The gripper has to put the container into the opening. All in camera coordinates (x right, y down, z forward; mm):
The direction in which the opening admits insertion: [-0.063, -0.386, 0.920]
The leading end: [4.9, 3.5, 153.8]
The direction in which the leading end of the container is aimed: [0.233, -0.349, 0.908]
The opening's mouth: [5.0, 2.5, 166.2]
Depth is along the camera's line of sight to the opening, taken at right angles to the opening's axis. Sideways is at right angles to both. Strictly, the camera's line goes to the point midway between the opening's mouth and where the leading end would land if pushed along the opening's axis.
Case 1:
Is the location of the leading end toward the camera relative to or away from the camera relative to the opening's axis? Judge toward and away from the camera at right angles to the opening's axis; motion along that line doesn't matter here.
Toward

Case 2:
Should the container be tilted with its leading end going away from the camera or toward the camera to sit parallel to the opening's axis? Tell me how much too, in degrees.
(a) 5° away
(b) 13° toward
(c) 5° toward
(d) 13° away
c

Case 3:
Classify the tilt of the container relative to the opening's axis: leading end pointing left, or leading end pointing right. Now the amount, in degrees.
Right, 16°
